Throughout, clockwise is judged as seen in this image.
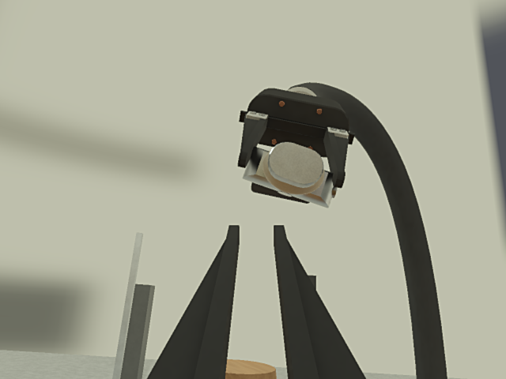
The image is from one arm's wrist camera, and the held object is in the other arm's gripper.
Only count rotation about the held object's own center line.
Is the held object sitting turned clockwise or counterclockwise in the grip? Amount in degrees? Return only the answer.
Clockwise, 7 degrees
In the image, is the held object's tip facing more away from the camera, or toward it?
Toward
